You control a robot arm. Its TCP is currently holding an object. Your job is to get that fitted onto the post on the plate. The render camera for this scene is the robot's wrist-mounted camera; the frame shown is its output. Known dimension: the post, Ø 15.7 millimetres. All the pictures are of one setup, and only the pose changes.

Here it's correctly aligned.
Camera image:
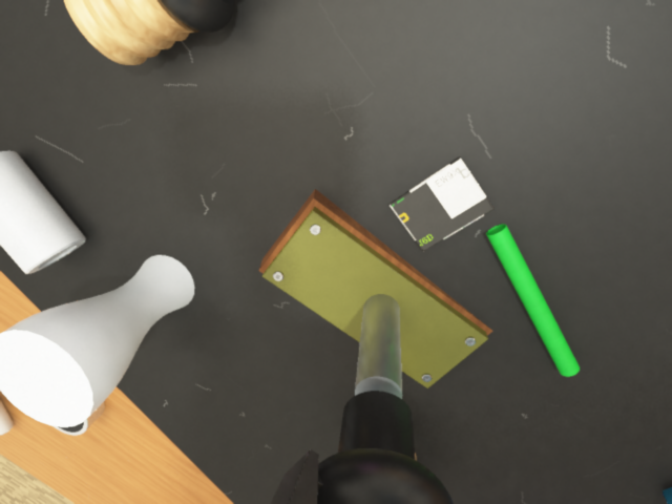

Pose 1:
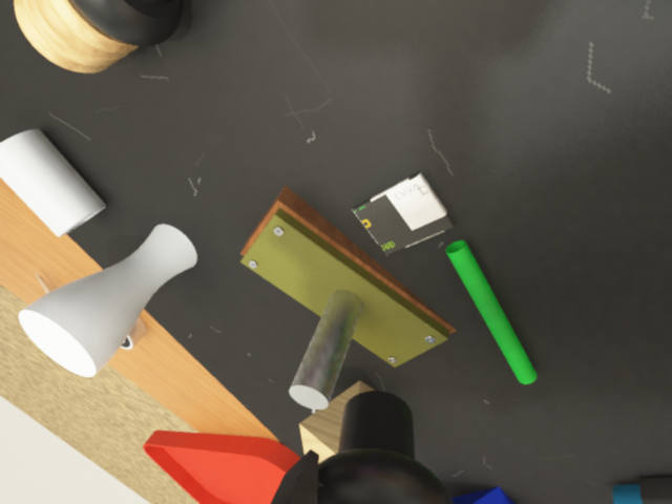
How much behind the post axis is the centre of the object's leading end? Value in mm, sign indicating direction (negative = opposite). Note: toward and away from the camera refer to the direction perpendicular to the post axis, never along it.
-25.2
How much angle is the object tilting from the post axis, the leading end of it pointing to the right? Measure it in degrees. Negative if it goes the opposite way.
-8

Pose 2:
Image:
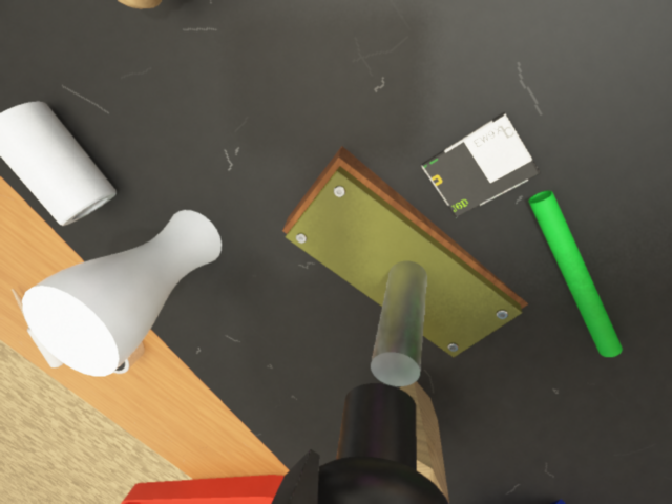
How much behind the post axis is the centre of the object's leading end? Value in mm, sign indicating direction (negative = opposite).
3.7
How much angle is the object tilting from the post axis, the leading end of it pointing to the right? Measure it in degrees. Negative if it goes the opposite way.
-4

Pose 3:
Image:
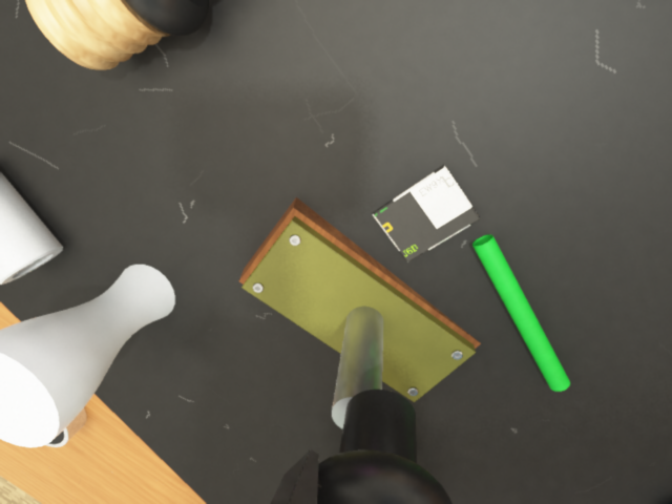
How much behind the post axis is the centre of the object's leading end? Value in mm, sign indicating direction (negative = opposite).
-2.5
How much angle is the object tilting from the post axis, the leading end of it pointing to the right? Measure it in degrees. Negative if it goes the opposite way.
2

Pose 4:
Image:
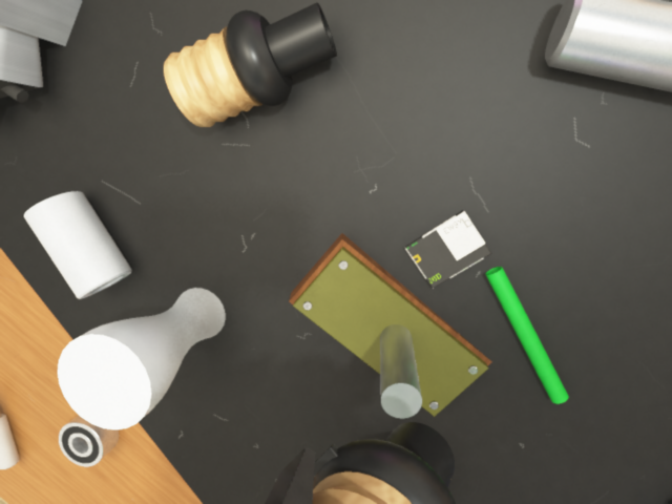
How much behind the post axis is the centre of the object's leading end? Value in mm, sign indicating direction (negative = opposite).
-2.3
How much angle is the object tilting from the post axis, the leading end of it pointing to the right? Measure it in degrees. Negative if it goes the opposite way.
21

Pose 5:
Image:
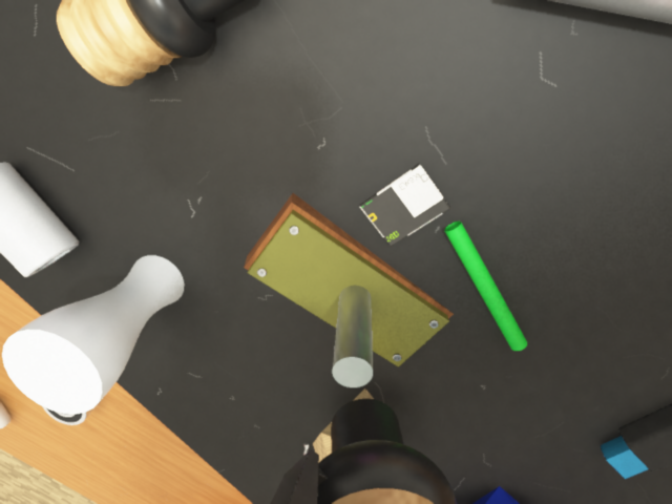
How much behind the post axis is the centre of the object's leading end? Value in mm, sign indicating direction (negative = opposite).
-5.9
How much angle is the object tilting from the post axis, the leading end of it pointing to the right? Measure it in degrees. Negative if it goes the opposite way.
-5

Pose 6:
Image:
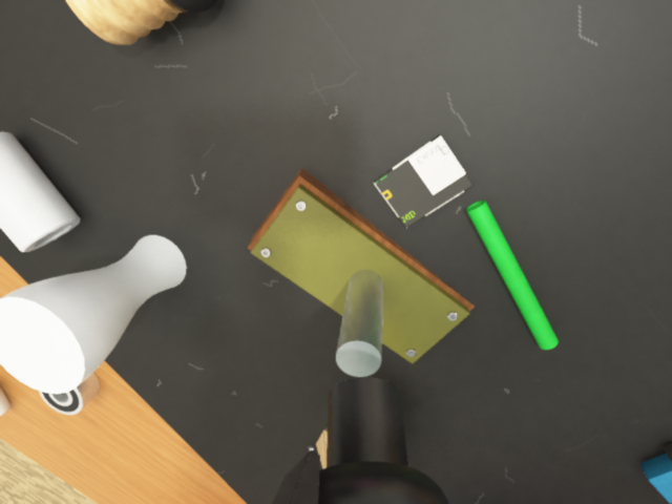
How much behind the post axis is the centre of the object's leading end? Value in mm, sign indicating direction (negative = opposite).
-3.5
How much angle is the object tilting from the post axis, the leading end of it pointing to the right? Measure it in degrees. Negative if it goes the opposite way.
-7

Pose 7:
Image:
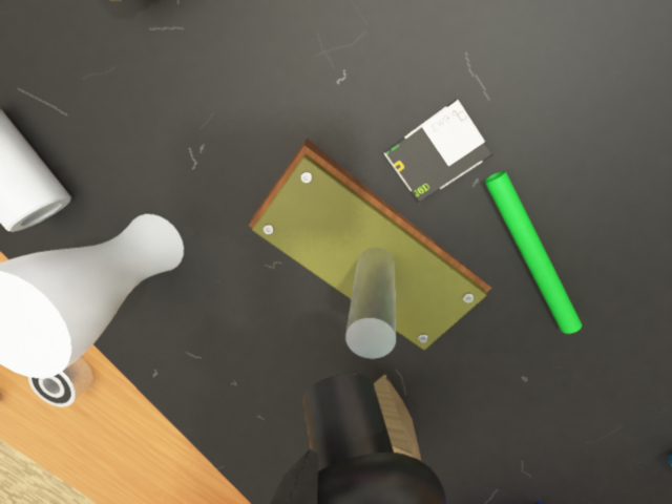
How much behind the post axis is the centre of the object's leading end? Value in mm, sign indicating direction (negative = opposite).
10.6
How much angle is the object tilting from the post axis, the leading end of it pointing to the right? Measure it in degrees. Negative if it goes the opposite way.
-19
